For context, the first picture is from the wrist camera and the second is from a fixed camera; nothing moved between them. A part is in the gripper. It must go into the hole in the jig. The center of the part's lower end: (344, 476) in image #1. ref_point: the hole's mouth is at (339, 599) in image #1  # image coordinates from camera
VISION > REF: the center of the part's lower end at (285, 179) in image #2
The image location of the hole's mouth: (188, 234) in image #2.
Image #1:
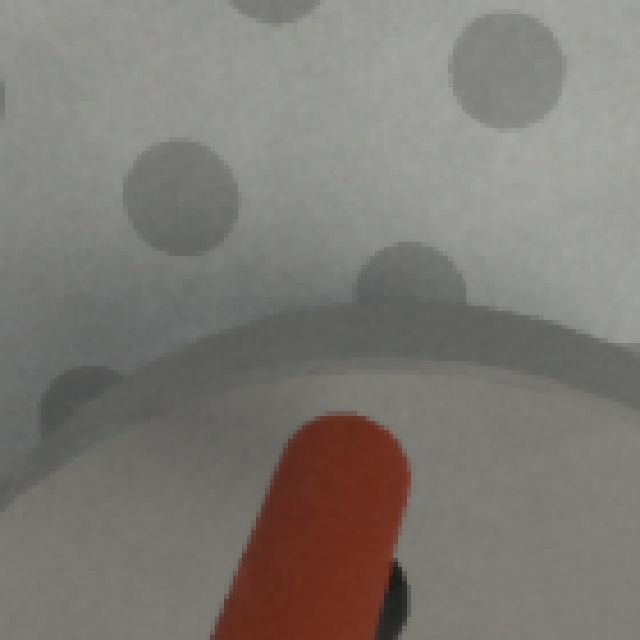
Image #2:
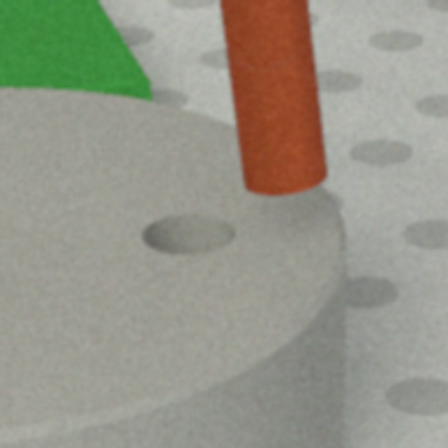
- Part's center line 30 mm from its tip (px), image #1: (297, 627)
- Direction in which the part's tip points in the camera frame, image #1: [0.00, -0.44, 0.90]
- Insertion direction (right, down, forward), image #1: [-0.04, -0.32, 0.95]
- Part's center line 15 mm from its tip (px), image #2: (271, 60)
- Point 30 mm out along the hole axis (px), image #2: (183, 2)
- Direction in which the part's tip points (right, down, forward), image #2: [0.16, 0.85, 0.50]
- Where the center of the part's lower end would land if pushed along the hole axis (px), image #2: (285, 244)
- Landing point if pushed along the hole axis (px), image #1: (352, 452)
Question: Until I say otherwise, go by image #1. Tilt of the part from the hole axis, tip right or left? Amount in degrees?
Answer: Right, 2°
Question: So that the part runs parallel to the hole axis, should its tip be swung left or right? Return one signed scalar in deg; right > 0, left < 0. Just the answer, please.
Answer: -2
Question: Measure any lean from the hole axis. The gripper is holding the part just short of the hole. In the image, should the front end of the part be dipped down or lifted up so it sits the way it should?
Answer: down
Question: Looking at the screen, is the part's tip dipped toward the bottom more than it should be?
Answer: No
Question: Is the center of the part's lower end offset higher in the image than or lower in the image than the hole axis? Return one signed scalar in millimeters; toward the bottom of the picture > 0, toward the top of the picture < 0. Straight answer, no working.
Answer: -12.4
